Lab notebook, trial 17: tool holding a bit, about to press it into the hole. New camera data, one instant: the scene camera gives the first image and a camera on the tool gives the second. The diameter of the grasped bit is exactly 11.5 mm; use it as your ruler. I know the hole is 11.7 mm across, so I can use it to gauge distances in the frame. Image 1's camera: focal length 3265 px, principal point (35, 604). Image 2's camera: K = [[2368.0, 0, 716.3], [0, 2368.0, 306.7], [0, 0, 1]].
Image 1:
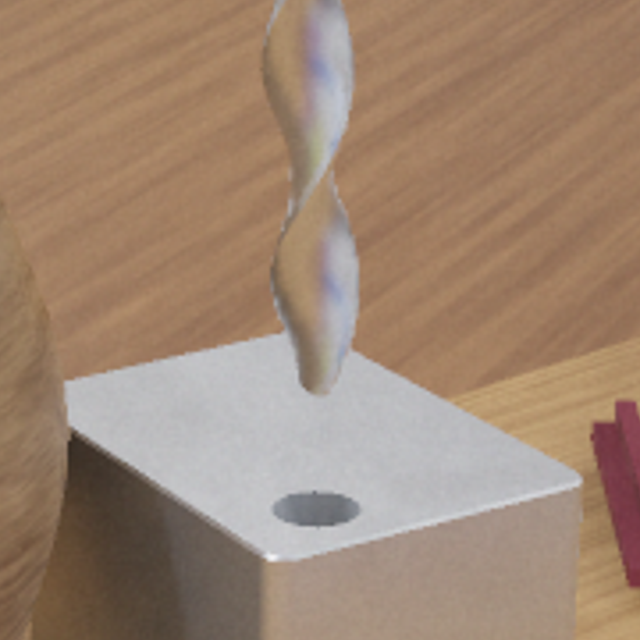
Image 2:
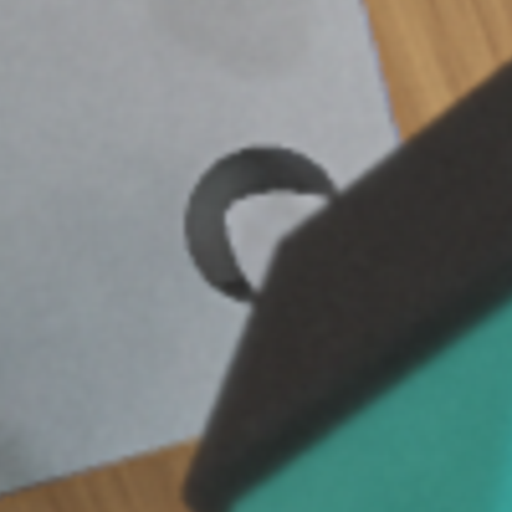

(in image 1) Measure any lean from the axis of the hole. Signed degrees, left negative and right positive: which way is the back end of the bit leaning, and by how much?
-3°
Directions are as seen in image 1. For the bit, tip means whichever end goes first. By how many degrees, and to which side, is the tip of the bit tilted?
3° to the right
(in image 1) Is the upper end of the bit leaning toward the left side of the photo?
Yes
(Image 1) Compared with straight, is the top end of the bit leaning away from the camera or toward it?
Toward
